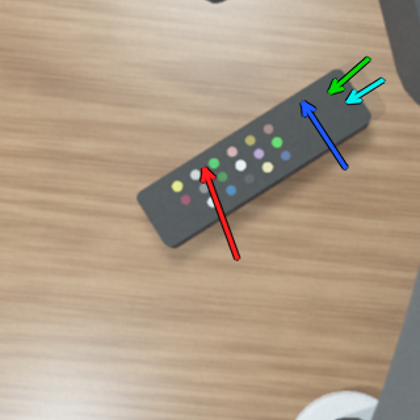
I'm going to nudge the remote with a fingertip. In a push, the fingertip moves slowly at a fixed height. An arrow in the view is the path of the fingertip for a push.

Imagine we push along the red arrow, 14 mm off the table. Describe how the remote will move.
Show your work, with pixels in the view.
The push goes from [237, 258] to [204, 169].
In the view, it goes mostly up.
The center of mass is at [255, 159].
The push's line passes left of the center of mass.
Pushing up, left of the center of mass, turns it clockwise.
Answer: It slides, and turns clockwise by about 25° (seen from above).
